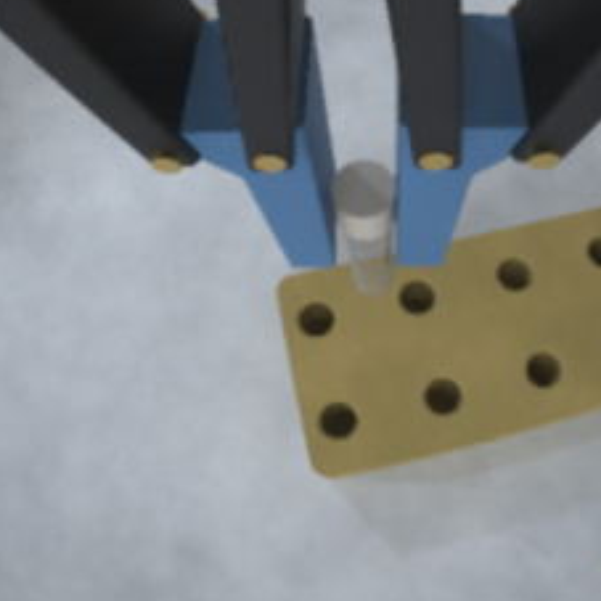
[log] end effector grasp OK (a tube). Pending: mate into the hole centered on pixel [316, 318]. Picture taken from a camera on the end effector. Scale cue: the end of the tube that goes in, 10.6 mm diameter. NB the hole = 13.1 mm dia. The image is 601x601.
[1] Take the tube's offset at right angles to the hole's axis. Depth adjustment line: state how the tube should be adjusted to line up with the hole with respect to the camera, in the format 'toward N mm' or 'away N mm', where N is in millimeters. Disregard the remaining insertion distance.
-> away 10 mm
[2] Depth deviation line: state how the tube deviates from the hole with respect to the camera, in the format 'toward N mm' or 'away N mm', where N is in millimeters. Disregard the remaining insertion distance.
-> toward 10 mm
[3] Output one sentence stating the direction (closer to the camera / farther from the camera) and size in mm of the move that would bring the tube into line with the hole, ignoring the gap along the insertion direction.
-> Move it 10 mm farther from the camera.
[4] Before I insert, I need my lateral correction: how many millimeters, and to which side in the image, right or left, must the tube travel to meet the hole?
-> 20 mm, left
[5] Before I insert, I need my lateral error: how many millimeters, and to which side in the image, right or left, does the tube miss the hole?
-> 20 mm, right
